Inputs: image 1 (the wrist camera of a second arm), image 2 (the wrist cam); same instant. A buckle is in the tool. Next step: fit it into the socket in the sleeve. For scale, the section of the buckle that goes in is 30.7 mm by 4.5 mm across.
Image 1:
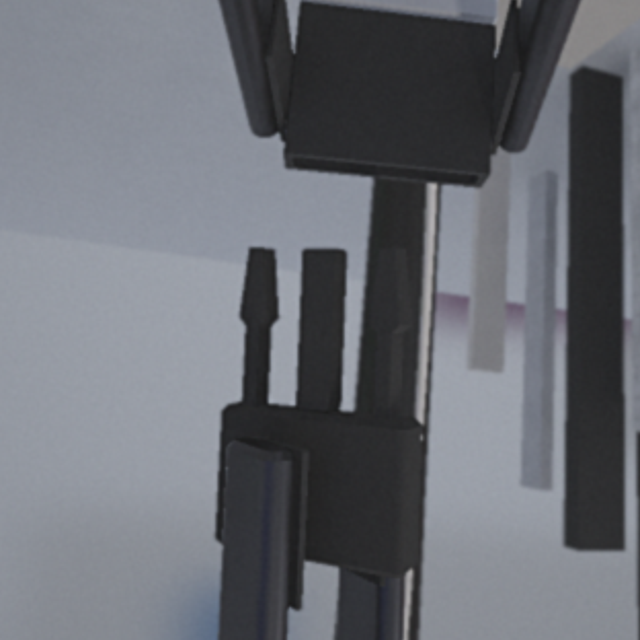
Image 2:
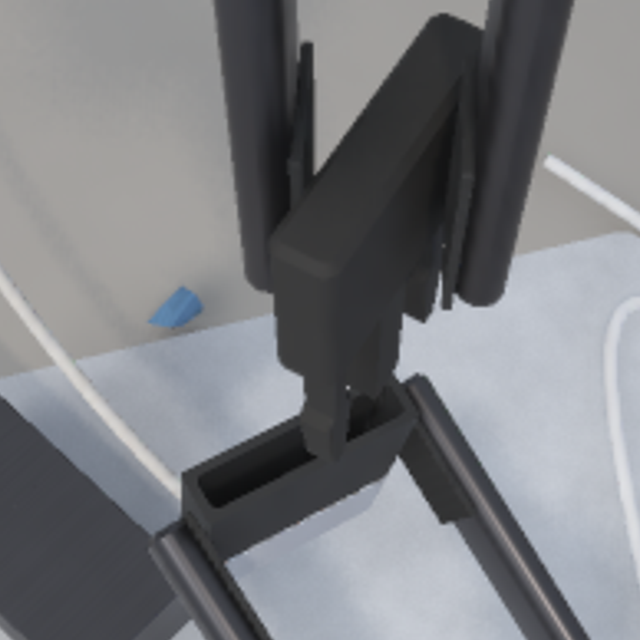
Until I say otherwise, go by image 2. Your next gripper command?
Tilt the buckle's back end 8° right and 4° toward the camera, pivoting on its tip. Roll it 29° clockwise, as seen from its back end. Shift the buckle 6 mm left and 7 mm toward the camera. Then slide it straight in.
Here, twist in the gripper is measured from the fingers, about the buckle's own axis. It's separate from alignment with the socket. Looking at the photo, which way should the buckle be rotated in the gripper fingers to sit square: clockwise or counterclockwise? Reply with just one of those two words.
counterclockwise
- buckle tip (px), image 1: (325, 248)
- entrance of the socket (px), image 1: (386, 171)
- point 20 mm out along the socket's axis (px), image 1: (377, 287)
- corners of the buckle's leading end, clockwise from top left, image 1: (247, 247), (396, 247), (407, 249), (262, 249)
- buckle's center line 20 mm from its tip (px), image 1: (320, 370)
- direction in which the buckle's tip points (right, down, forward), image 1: [0.03, -1.00, 0.08]
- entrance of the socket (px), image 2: (303, 444)
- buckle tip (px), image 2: (371, 376)
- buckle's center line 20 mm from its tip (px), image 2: (377, 295)
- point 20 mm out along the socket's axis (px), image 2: (318, 391)
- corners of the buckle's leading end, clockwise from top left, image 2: (406, 293), (435, 307), (334, 465), (304, 450)
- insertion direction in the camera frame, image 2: [-0.18, 0.31, 0.93]
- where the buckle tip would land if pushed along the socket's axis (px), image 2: (357, 414)
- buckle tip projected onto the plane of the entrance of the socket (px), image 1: (332, 166)
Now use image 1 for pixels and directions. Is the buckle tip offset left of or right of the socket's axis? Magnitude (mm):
9 mm left
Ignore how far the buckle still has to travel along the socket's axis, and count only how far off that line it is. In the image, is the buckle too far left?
Yes
